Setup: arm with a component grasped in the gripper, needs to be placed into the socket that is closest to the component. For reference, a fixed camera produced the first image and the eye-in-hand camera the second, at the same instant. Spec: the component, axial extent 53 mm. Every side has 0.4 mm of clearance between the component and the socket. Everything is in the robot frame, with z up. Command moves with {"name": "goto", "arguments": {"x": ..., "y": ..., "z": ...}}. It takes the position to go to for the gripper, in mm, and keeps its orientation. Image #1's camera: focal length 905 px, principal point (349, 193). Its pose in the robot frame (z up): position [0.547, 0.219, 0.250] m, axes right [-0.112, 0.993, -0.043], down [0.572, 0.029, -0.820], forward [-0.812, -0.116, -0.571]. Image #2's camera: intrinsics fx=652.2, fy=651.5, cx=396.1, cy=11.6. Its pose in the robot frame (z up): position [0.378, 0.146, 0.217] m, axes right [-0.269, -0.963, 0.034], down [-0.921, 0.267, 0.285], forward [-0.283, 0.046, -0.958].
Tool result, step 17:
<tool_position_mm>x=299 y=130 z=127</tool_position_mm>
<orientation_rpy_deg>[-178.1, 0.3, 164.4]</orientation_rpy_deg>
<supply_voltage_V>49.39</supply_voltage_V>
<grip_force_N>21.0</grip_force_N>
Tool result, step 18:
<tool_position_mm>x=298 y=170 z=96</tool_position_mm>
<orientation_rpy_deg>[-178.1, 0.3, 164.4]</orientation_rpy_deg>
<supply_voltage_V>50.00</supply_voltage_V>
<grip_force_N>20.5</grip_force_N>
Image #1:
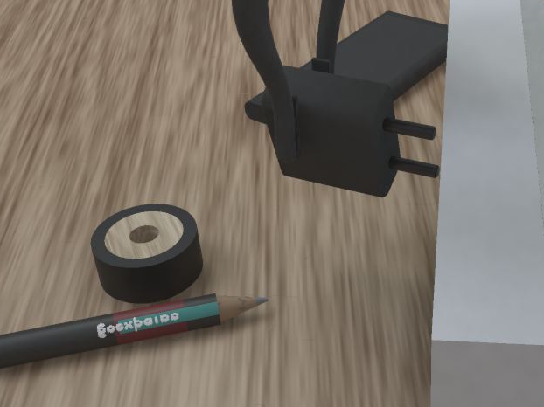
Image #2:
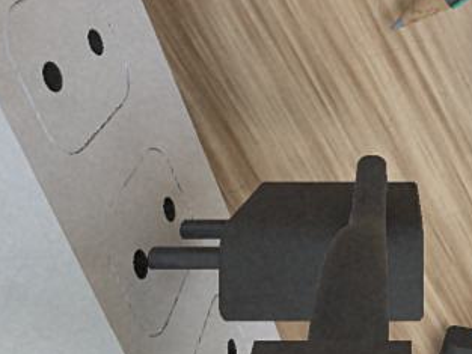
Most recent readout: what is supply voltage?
50.00 V
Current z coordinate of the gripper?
96
